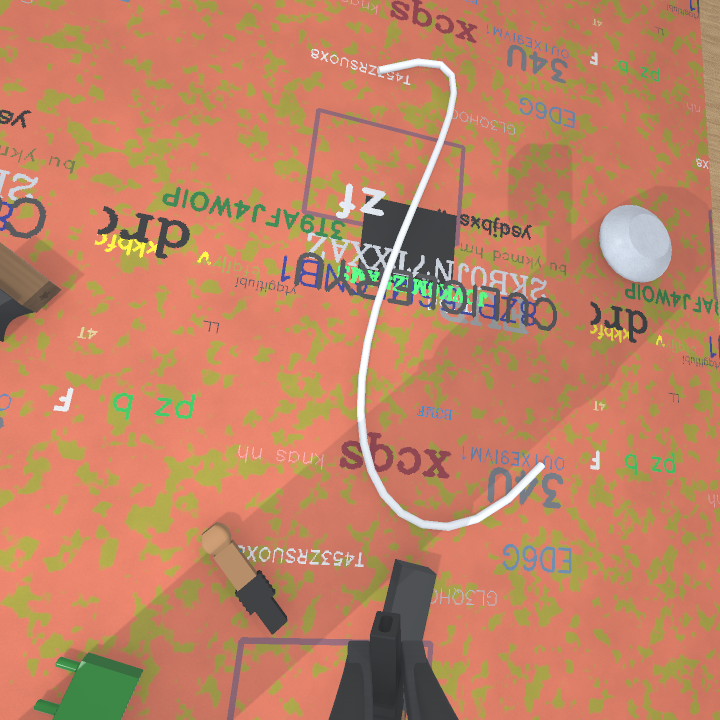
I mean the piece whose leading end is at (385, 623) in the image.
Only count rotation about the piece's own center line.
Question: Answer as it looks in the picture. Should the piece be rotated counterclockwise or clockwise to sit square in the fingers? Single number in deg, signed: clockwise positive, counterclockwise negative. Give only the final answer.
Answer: -13.2
